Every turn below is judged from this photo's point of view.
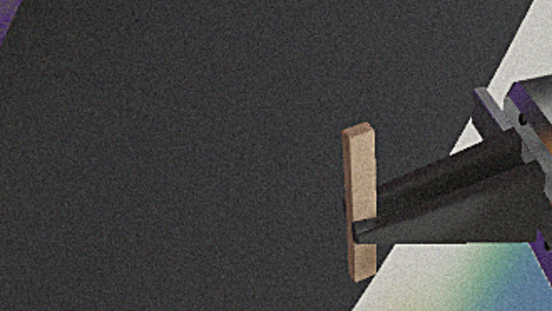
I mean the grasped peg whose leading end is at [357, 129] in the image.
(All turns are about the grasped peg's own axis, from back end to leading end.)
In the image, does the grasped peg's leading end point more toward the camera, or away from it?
Toward
